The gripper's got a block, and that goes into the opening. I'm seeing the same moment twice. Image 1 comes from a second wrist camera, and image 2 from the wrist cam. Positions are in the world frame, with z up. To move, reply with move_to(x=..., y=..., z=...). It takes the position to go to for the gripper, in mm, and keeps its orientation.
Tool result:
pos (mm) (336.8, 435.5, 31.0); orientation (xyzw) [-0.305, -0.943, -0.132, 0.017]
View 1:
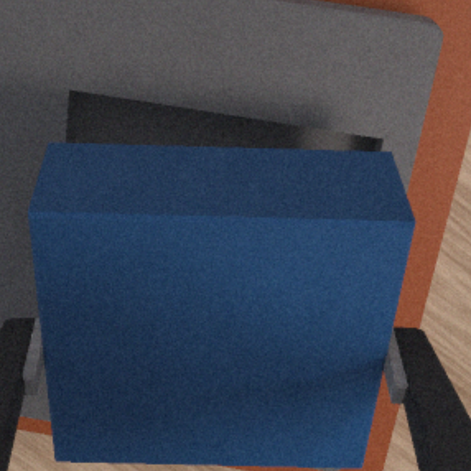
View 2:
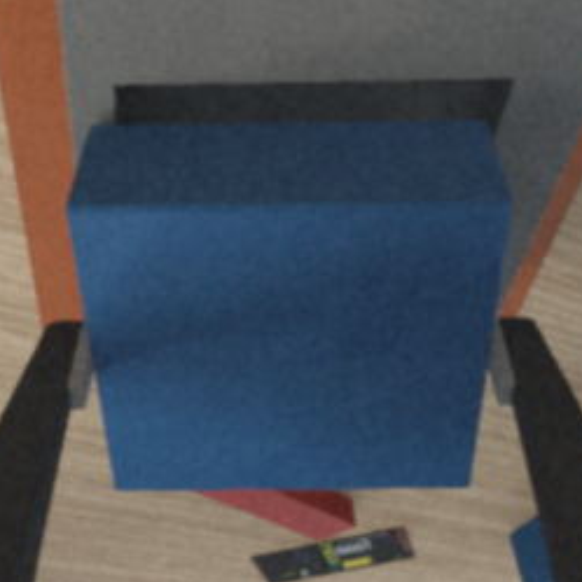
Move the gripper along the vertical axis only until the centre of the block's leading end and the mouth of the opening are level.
move_to(x=336.8, y=435.5, z=19.8)

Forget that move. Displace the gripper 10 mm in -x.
move_to(x=326.8, y=435.5, z=31.0)
